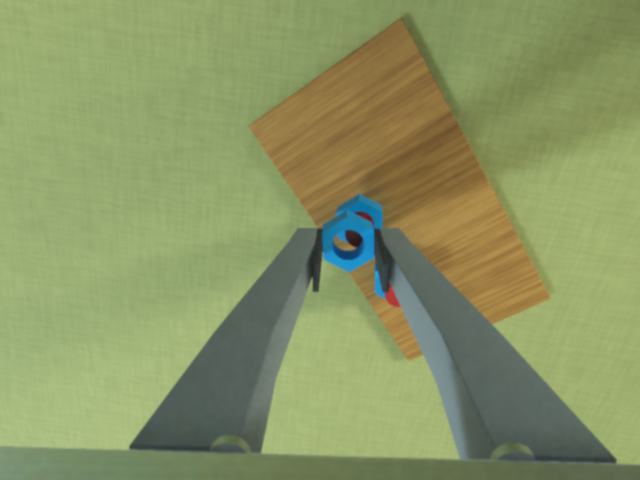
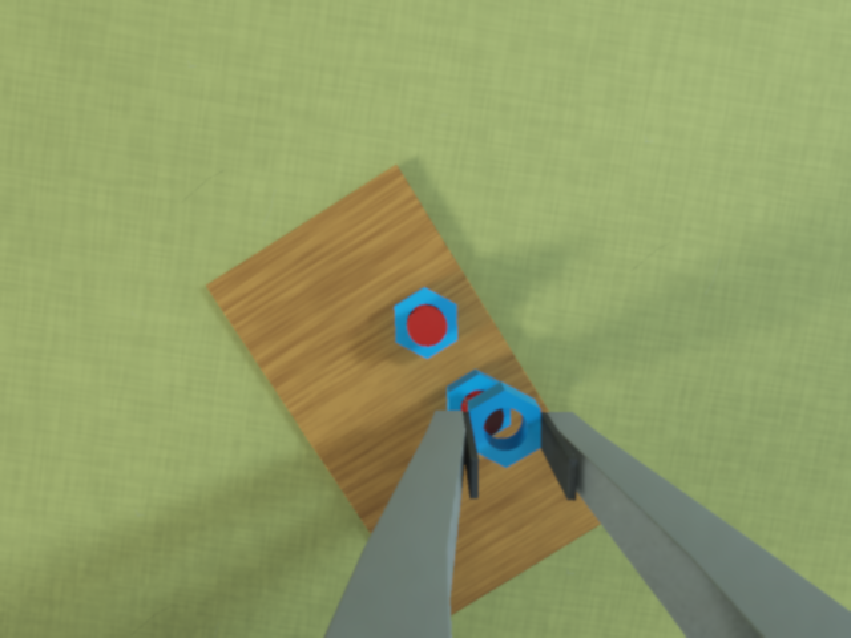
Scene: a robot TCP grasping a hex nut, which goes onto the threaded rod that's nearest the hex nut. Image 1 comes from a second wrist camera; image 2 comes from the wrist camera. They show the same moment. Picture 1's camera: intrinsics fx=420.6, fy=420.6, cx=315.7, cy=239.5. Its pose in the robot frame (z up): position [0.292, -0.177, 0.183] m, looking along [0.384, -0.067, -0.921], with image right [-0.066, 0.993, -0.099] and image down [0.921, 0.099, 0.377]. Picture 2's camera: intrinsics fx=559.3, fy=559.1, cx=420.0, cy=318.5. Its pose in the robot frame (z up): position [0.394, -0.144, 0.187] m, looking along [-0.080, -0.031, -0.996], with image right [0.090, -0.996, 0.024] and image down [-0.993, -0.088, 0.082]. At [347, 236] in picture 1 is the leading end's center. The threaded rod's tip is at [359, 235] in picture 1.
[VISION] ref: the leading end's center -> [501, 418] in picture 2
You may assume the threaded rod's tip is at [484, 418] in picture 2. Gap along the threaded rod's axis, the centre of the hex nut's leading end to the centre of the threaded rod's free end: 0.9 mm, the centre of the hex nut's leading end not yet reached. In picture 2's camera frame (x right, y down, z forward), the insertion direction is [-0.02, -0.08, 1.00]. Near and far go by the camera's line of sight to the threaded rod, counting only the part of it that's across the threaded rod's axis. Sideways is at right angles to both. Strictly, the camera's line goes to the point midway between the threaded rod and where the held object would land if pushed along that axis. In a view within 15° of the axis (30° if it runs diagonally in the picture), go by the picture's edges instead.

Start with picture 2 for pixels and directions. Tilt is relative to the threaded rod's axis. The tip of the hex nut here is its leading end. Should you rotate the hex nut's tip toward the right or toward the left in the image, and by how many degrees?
Toward the left, 4°

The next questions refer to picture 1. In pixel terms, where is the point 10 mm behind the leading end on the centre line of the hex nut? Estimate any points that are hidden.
[348, 245]

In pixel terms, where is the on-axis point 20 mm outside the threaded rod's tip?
[359, 255]

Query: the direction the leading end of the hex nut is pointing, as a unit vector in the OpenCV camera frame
[0.05, -0.33, 0.94]

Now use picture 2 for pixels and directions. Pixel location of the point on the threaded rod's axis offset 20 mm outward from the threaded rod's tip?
[495, 438]

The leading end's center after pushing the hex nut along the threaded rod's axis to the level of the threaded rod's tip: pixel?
[500, 417]

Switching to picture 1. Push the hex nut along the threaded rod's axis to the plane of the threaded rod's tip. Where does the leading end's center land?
[347, 235]
